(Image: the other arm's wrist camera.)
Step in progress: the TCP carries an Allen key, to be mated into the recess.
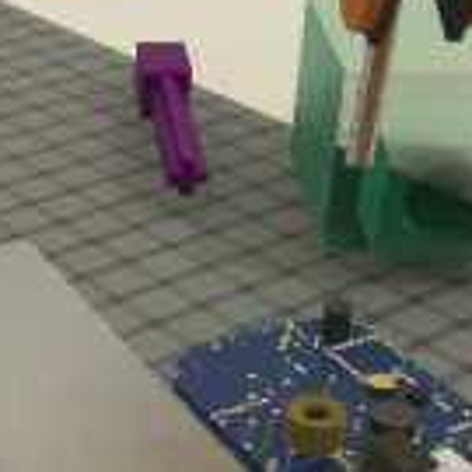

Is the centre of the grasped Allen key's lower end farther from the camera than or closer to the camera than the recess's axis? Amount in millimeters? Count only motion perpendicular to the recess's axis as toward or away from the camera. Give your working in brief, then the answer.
Tip at (358, 165), recess at (316, 411)
Gap along the axis ≈ 41.8 mm
Pushed straight in, it lands at (322, 416)
Its miss has a component of 4.9 px closer to the camera
Scale that way ≈ 3.43 px/mm
Offset = 4.9 / 3.43 = 1.4 mm
Final answer: 1.4 mm closer
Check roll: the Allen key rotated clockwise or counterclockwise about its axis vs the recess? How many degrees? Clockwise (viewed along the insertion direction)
Hard to tell from this view: somewhere between 33° clockwise and 26° counterclockwise. I'd look again from closer, or from another side.
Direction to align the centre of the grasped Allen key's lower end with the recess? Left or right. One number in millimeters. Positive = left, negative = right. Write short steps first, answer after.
Tip at (358, 165), recess at (316, 411)
Gap along the axis ≈ 41.8 mm
Pushed straight in, it lands at (322, 416)
Its miss has a component of 7.0 px right
Scale that way ≈ 6.42 px/mm
Offset = 7.0 / 6.42 = 1.1 mm
Final answer: 1.1
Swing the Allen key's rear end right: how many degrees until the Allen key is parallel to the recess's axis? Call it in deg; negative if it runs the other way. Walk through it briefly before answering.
Tip at (358, 165)
10 mm back along its center line: (371, 91)
If it were straight, that would be at (368, 94)
The difference has a component of 2.8 px right
At about 7.57 px/mm, that's 2.8 / 7.57 = 0.4 mm
Its rear end leans asin(0.4 / 10) = 2° that way, so its tip points left
Final answer: -2
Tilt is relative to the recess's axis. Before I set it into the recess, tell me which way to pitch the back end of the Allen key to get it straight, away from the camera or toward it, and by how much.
Toward the camera by 13°
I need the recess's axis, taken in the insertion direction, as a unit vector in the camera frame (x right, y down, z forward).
[0.01, 0.79, 0.61]
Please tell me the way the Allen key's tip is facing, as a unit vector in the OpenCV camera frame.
[-0.07, 0.90, 0.44]
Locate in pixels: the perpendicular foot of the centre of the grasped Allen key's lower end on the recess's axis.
(350, 160)
